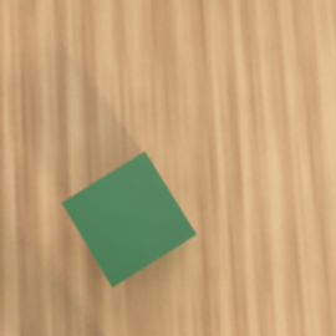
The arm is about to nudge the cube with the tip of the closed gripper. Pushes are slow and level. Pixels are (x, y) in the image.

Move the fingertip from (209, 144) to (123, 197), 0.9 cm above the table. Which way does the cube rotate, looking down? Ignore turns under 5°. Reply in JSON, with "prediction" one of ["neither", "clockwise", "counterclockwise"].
{"prediction": "counterclockwise"}
